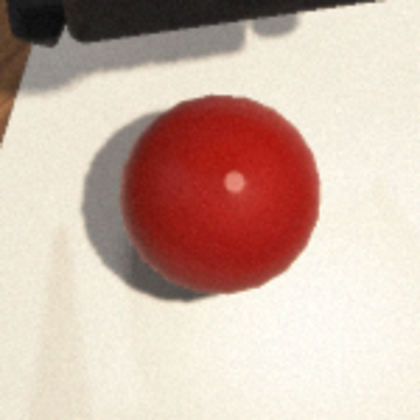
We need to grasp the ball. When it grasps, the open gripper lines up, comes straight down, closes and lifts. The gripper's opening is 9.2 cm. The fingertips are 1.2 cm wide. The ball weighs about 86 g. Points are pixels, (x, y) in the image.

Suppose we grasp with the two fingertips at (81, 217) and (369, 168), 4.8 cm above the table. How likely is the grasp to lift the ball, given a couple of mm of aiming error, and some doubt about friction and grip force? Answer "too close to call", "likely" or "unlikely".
too close to call
